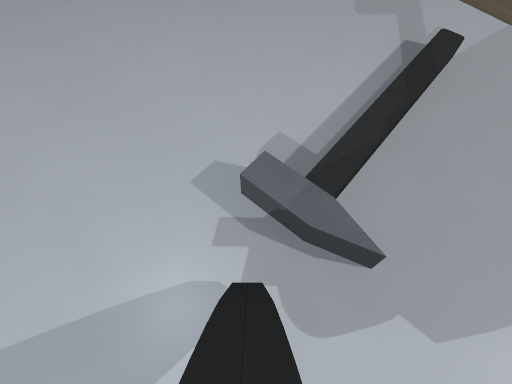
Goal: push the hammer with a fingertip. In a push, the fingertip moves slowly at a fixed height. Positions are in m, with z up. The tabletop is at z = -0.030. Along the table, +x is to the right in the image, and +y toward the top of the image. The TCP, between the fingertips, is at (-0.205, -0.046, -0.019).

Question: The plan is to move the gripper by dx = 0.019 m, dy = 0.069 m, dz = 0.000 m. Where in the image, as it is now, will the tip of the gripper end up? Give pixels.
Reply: (279, 174)

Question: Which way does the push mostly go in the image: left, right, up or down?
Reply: up

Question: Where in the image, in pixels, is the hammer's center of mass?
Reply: (313, 189)

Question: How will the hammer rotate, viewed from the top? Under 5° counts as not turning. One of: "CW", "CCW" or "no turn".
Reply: CW

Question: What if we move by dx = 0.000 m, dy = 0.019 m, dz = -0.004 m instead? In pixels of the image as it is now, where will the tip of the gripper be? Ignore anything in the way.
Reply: (248, 253)

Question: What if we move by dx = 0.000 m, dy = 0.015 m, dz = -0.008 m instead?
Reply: (248, 263)

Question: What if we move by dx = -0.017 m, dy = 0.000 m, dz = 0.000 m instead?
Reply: (214, 288)
